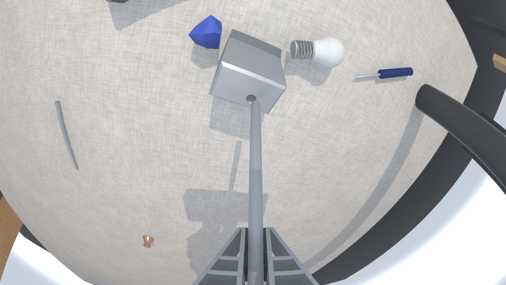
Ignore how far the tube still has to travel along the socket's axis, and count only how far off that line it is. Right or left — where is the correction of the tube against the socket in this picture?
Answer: Left
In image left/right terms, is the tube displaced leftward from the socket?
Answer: No
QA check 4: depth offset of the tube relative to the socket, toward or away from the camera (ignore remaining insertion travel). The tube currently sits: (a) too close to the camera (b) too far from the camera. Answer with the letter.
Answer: a
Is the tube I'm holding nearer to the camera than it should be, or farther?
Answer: It's nearer than it should be.
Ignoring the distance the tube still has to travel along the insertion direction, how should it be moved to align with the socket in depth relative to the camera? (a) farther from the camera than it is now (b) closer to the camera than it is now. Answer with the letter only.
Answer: a
